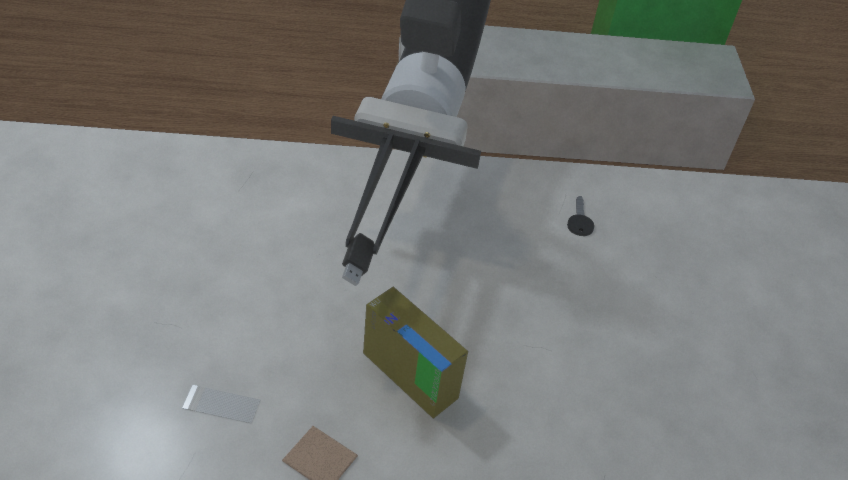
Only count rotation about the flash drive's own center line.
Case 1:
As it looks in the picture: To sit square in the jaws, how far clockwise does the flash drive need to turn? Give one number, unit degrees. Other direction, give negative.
-31
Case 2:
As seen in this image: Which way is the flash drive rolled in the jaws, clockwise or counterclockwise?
Clockwise
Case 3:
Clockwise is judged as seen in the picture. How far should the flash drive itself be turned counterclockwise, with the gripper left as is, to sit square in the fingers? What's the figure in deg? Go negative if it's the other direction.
+31
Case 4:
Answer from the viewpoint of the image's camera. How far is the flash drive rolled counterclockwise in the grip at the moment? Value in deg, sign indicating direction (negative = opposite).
-31
